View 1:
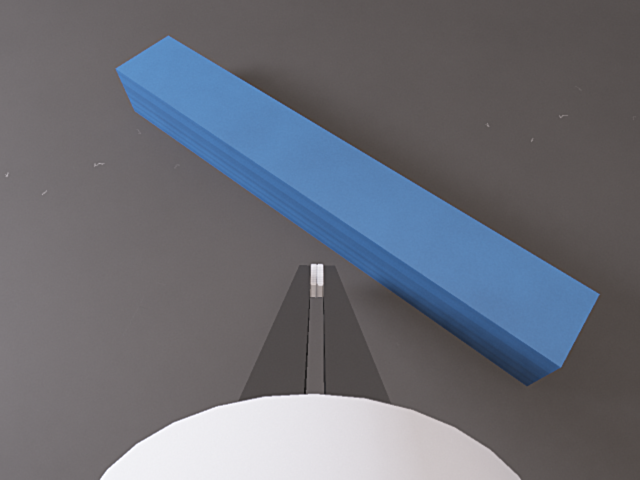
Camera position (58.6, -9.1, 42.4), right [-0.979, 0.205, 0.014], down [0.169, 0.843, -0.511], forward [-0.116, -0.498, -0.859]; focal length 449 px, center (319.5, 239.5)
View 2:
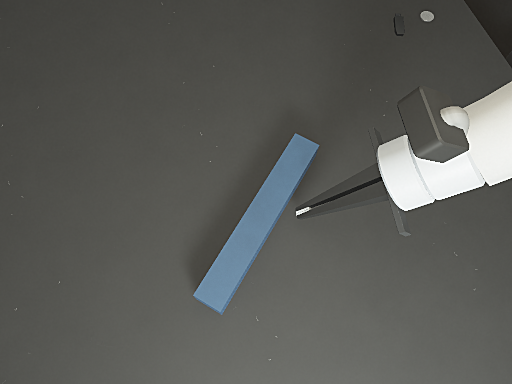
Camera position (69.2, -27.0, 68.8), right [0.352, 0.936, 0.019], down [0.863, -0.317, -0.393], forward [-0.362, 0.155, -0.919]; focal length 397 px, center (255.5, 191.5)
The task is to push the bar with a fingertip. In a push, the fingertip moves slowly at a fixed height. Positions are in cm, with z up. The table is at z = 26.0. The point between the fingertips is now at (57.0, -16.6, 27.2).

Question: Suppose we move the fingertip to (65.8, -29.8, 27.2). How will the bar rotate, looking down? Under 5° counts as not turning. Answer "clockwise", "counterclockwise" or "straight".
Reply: straight

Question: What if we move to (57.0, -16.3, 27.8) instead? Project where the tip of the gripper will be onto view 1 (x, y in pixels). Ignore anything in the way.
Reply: (318, 270)
